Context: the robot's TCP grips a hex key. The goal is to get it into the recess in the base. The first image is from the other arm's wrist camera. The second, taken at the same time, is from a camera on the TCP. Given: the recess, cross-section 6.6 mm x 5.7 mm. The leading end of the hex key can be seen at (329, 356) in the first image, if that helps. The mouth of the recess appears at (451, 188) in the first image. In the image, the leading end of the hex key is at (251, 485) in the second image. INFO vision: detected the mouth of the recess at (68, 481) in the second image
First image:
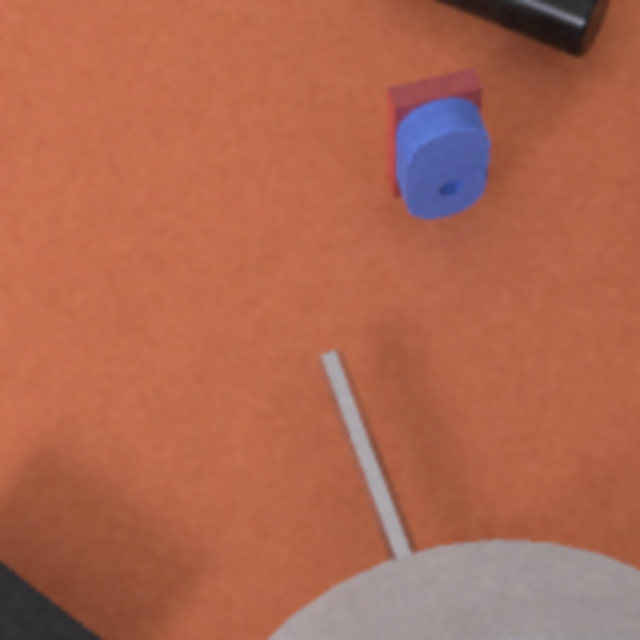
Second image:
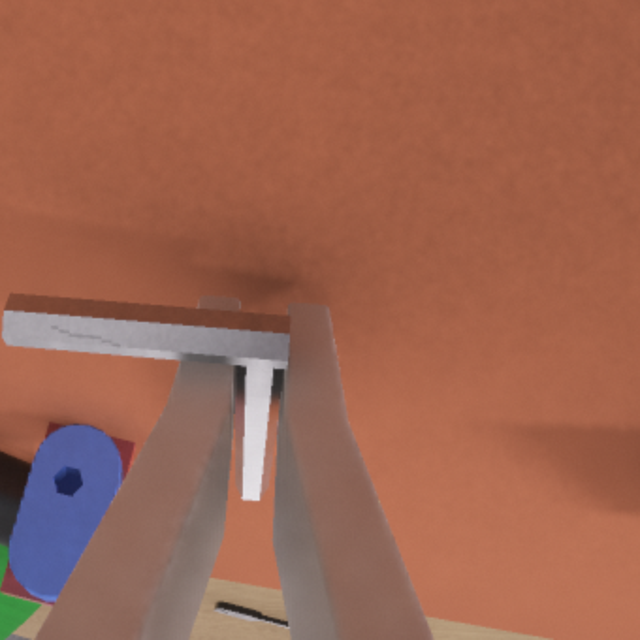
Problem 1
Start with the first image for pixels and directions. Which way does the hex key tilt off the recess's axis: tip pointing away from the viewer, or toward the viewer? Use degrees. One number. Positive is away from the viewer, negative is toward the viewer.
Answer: 0
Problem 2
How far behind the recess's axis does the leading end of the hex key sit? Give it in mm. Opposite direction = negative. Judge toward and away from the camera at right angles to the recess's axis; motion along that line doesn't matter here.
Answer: -4.0
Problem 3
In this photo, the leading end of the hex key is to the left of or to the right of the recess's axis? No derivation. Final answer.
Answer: Left
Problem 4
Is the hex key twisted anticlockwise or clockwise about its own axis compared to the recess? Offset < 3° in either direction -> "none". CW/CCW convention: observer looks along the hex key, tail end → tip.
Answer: Anticlockwise
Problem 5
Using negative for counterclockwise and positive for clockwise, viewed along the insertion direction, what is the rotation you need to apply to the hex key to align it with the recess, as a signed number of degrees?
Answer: +8°
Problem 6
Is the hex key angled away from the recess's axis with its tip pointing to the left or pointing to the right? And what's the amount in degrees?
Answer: Left, 3°
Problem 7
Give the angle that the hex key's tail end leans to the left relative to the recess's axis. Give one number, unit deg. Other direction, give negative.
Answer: -3
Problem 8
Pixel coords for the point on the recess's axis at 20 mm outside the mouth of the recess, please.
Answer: (479, 262)
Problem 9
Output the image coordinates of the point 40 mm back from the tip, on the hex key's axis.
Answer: (392, 524)
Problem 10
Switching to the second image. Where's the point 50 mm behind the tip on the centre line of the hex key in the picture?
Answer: (256, 415)
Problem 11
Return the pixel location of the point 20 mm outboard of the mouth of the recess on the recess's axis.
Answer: (59, 460)
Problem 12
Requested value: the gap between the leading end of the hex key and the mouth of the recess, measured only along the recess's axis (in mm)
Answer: 31.8 mm
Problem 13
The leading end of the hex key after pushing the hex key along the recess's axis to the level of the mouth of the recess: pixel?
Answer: (242, 515)
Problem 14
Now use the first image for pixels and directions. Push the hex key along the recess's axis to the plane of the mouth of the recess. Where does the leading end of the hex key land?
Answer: (292, 231)
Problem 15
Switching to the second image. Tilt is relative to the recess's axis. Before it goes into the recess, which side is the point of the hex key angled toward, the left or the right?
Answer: It's angled toward the right.
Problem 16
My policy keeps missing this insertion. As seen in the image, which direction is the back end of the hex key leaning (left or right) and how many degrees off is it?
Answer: Left, 3 degrees
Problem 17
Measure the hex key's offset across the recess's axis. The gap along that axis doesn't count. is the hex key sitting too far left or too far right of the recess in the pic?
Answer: too far right
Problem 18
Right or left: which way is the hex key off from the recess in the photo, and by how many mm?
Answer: Right, 36.3 mm
